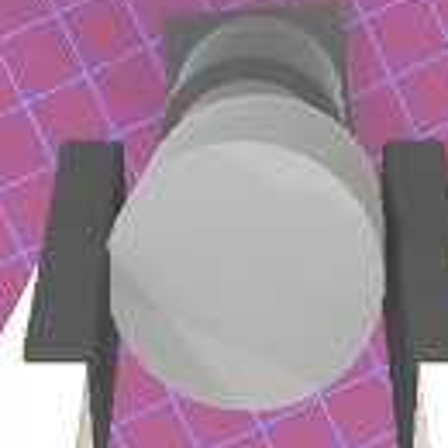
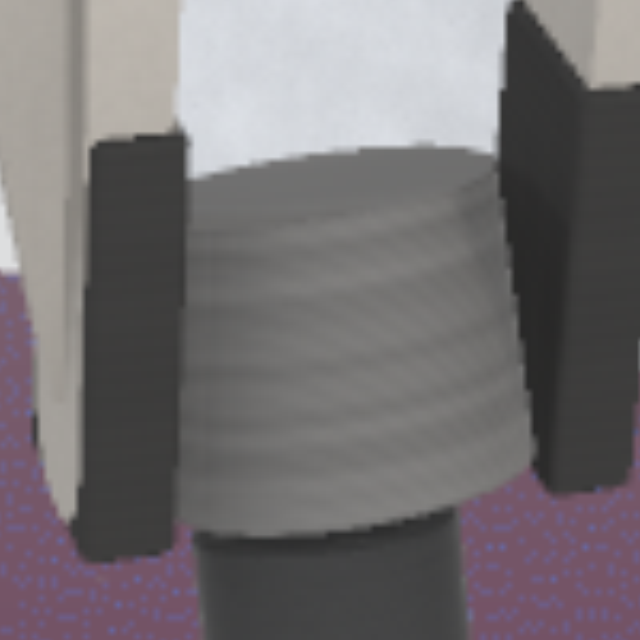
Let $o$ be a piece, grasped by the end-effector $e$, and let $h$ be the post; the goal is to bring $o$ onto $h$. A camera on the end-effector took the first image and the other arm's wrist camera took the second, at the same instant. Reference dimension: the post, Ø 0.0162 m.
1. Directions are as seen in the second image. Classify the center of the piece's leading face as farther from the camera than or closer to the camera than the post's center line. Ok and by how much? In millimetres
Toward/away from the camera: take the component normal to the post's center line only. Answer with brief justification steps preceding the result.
The second image: leading end at x=351, y=480, post at x=325, y=516
The first image: leading end at x=261, y=214, post at x=244, y=199
Let g be the gap along the axis, d the offset away from the second image's camera, and s the offset to the right in the second image
s ≈ 1.8 mm
In the second image it looks 2.0 mm out along the axis: 0.97 g + 0.24 d = 2.0
In the first image it looks 1.1 mm out along the axis: 0.26 g - 0.96 d + 0.12 s = 1.1
Solving: g = 2.1 mm, d = -0.3 mm
Answer: 0.3 mm closer
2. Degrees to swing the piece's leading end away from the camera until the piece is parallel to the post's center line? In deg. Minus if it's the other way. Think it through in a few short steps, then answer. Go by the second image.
Leading end at x=351, y=480
10 mm back along its center line: x=329, y=319
If it were straight, that would be at x=336, y=317
The difference has a component of 0.9 px closer to the camera
At about 3.08 px/mm, that's 0.9 / 3.08 = 0.3 mm
Its tail end leans asin(0.3 / 10) = 2° that way, so its leading end points farther from the camera
Answer: -2
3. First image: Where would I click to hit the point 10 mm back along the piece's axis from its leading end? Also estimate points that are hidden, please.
x=252, y=247
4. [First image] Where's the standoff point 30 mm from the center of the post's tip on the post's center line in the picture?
x=228, y=303
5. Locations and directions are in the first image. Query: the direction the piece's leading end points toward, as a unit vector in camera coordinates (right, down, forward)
[0.08, -0.16, 0.98]
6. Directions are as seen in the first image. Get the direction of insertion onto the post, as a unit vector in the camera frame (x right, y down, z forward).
[0.03, -0.14, 0.99]
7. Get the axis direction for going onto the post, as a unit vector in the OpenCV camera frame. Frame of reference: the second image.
[0.09, 0.99, 0.08]
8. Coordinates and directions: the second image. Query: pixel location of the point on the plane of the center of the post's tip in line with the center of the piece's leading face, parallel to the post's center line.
x=354, y=514
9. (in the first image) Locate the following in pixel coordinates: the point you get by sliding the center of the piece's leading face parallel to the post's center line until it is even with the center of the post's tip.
x=261, y=208
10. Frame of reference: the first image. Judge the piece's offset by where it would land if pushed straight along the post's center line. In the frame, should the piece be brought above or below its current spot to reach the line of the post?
Above
